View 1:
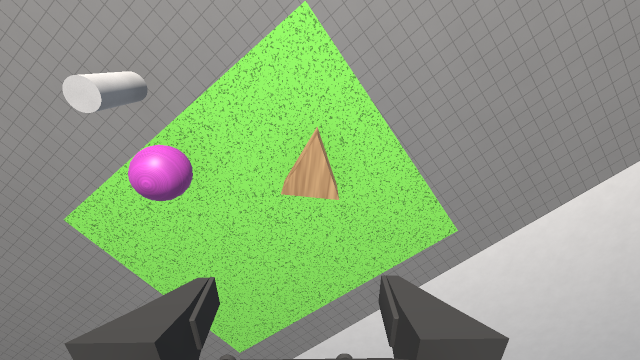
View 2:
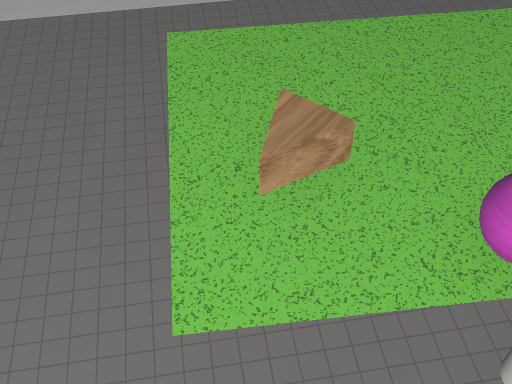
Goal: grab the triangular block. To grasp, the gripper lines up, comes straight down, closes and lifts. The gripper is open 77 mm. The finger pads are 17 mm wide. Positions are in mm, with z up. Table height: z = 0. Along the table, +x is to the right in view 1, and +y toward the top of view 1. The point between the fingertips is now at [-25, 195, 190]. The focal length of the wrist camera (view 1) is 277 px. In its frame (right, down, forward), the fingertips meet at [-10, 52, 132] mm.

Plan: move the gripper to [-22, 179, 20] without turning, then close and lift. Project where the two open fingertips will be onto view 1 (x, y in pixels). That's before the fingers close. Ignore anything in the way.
[275, 178] and [348, 178]

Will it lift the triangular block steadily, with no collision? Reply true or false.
true
